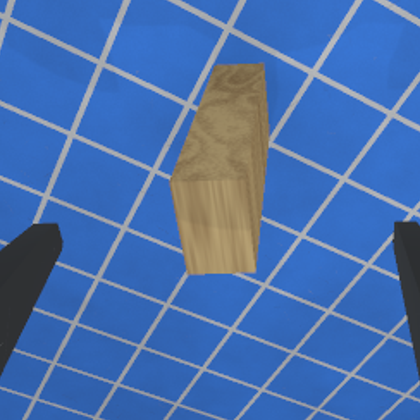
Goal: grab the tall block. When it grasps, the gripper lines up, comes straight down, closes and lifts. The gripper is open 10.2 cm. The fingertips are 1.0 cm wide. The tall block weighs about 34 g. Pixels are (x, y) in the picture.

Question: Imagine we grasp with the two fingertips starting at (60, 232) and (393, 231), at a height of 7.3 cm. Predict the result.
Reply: It's held firmly, and lifts cleanly.
